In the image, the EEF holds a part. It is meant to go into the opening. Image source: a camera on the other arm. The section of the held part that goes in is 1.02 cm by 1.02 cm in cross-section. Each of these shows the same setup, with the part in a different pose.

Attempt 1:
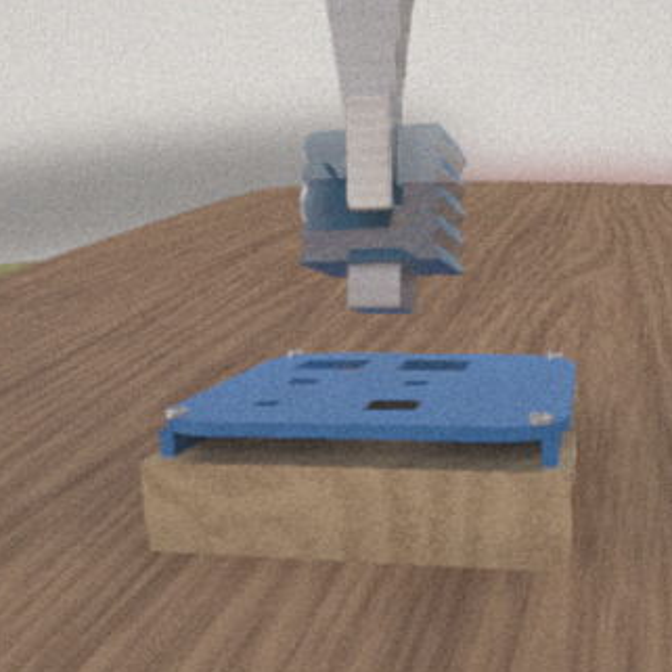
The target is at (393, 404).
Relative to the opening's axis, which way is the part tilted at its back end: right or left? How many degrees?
right, 3 deg
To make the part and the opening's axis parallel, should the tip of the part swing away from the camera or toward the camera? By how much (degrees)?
away, 12 deg
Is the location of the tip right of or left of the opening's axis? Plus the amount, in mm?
left, 1.8 mm
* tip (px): (381, 311)

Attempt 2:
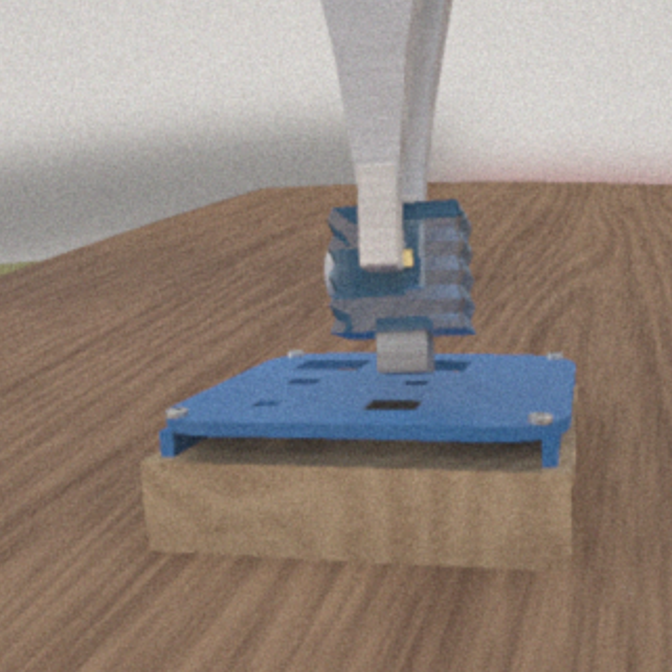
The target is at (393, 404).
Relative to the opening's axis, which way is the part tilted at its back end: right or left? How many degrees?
0 deg
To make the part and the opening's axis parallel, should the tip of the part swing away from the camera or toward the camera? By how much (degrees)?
away, 12 deg
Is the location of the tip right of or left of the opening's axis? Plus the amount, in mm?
right, 2.9 mm
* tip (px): (406, 373)

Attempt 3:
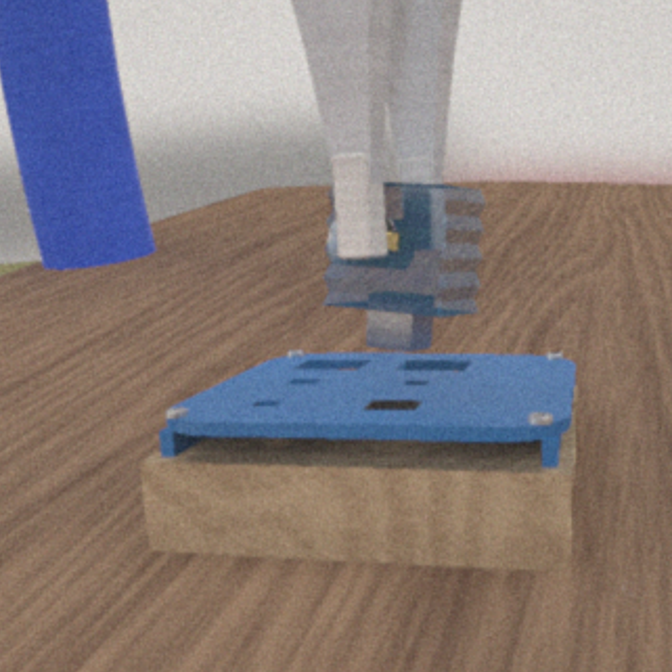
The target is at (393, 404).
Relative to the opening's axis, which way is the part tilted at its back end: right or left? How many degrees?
right, 5 deg
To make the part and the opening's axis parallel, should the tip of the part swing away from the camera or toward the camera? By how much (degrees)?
0 deg
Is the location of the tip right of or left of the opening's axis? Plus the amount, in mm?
right, 1.4 mm
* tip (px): (398, 347)

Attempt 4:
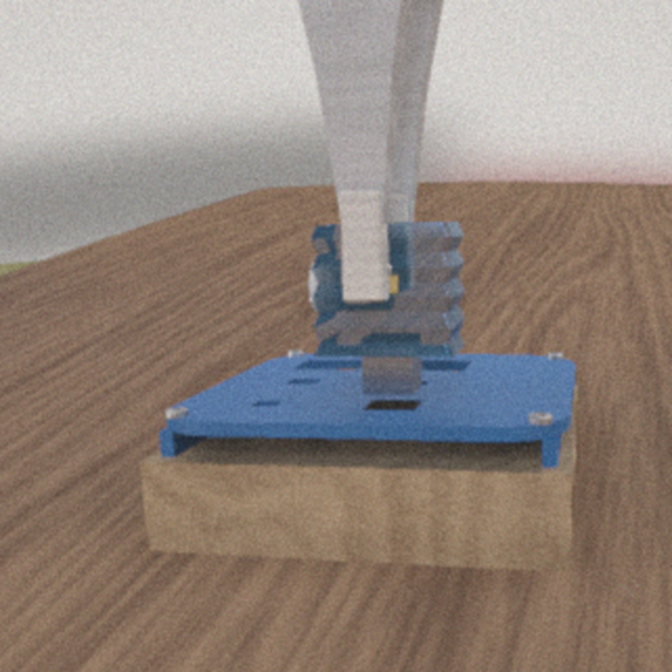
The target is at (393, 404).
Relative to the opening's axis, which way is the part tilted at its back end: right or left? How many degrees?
0 deg
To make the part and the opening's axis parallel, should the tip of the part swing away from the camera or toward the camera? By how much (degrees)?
0 deg
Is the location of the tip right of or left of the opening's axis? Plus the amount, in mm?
0.0 mm
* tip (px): (392, 390)

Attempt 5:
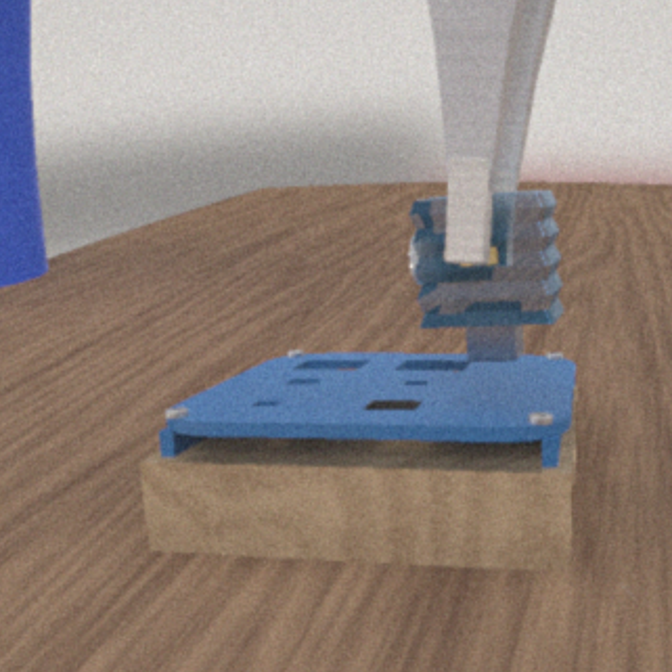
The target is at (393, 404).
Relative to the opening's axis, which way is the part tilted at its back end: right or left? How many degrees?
left, 4 deg
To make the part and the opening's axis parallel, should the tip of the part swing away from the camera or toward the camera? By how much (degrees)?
toward, 3 deg
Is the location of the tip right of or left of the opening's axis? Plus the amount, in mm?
right, 21.4 mm
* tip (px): (496, 357)

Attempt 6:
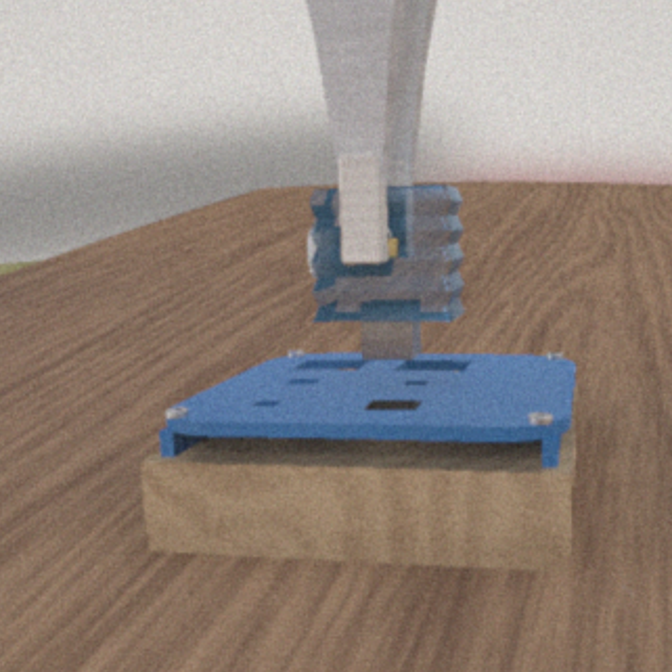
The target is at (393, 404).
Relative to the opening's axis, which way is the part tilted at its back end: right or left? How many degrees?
0 deg
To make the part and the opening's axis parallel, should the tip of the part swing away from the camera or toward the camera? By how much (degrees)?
0 deg
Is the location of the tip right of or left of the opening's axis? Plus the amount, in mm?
0.0 mm
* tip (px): (392, 356)

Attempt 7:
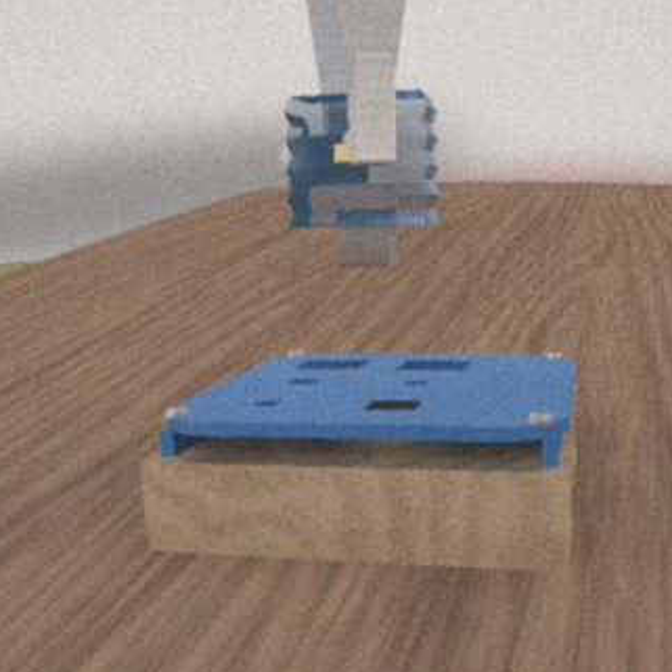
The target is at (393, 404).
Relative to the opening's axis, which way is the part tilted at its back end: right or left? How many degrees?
0 deg
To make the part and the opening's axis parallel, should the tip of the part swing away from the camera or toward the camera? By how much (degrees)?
toward, 1 deg
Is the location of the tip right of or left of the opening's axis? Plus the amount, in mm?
left, 4.3 mm
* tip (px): (368, 265)

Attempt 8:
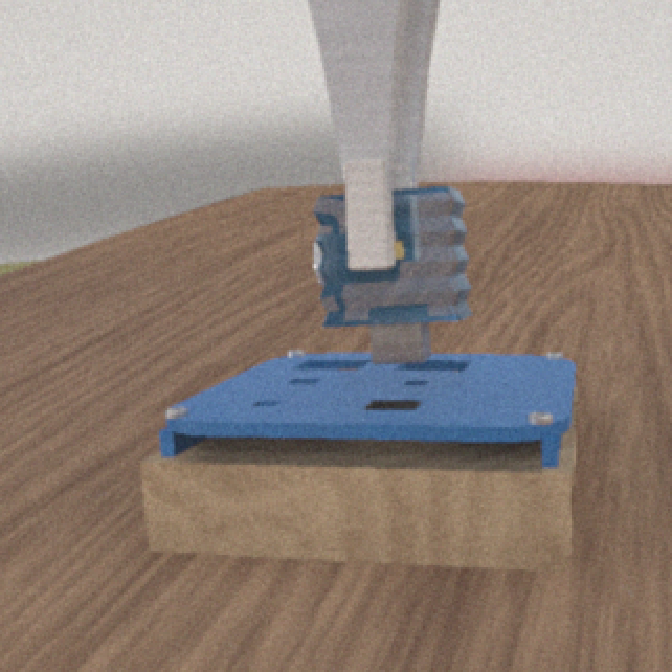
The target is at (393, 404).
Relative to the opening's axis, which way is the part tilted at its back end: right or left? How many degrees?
left, 3 deg
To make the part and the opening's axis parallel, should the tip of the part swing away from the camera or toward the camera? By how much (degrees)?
away, 3 deg
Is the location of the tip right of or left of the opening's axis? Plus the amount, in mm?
right, 2.0 mm
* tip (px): (402, 361)
